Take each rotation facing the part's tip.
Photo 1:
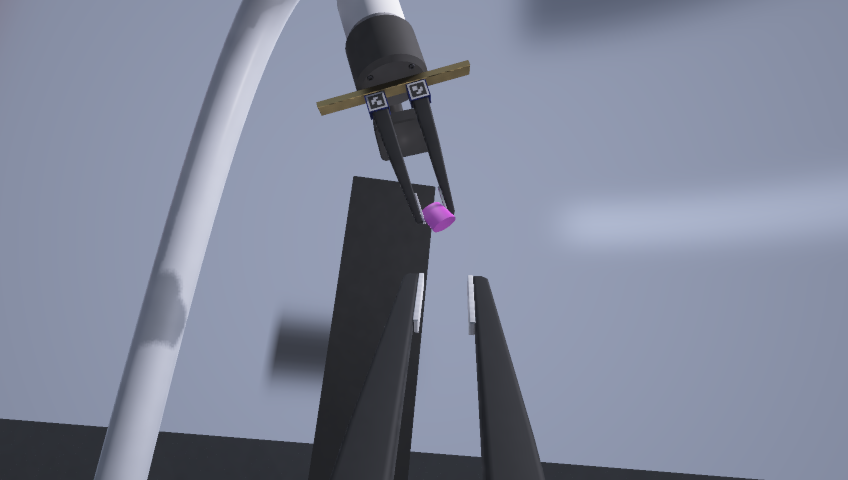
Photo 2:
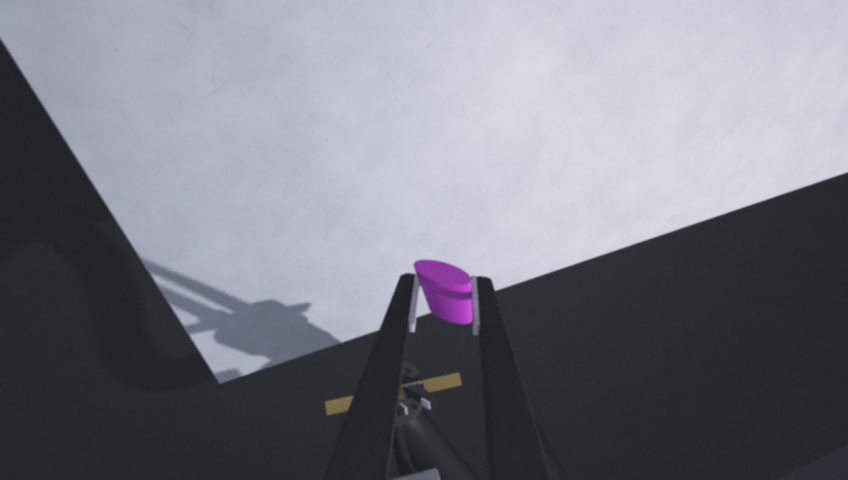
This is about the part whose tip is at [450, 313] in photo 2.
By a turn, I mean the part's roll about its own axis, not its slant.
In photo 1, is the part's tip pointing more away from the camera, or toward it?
Toward

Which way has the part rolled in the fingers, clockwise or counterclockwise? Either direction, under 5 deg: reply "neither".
Counterclockwise

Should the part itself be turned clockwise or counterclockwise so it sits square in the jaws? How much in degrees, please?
Clockwise, 16 deg
